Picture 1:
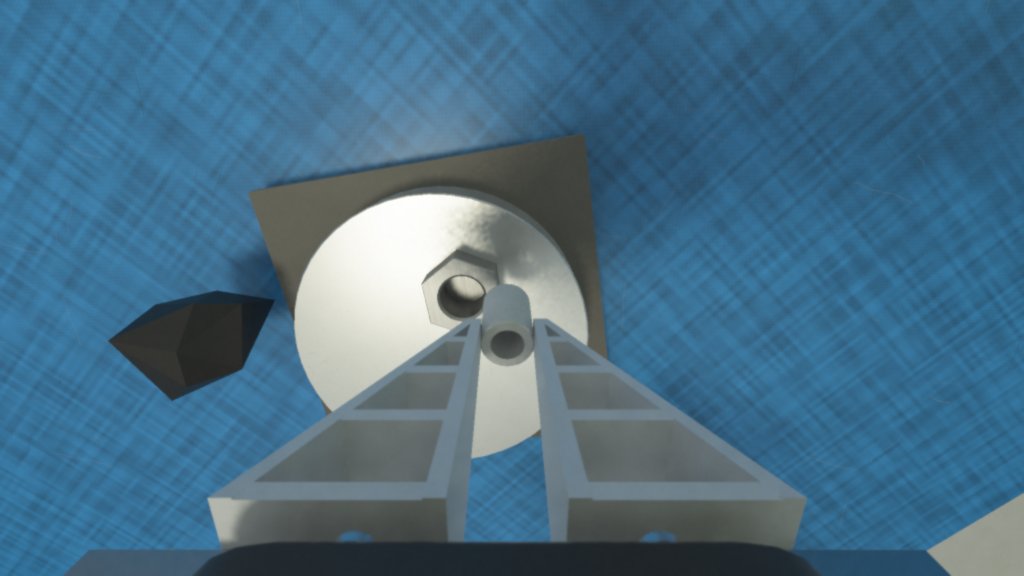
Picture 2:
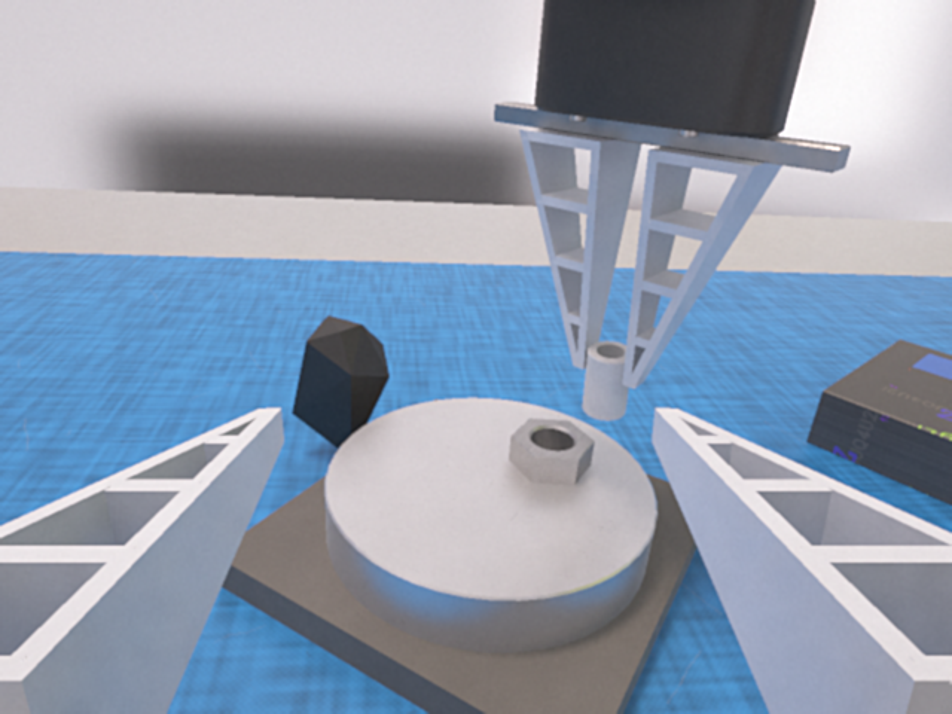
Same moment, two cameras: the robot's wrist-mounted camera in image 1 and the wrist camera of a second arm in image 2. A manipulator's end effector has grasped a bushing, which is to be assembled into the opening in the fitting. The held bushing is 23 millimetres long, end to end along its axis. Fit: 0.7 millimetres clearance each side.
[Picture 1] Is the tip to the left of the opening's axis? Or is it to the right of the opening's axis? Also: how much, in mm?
15.2 mm right

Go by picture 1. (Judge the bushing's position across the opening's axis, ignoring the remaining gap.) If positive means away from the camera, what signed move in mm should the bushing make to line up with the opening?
+6.9 mm

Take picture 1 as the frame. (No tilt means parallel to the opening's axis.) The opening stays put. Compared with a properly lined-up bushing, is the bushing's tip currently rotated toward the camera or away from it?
The tip is rotated 7° toward the camera.

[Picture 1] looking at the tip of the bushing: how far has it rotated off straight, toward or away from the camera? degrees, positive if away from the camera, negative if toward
-7°
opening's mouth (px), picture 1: [462, 298]
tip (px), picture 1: [506, 304]
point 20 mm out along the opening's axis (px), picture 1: [456, 321]
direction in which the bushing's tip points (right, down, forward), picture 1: [-0.01, -0.44, 0.90]
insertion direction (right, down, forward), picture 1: [0.00, -0.33, 0.95]
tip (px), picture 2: [604, 408]
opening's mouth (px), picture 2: [552, 437]
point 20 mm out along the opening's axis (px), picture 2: [559, 389]
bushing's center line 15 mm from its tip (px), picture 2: [608, 371]
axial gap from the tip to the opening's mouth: 17.4 mm
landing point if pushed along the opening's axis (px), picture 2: [597, 449]
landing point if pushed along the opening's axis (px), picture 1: [506, 286]
